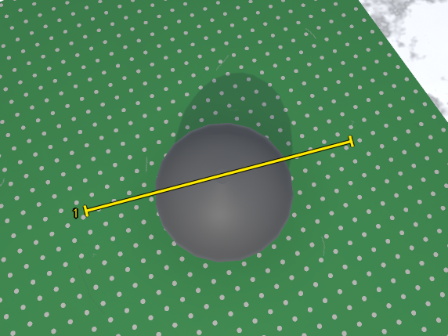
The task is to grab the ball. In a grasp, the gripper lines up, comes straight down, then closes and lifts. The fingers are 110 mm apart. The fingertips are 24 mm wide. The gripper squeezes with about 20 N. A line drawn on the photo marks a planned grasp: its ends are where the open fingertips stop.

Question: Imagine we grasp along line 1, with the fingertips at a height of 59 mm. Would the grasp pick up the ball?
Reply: No.
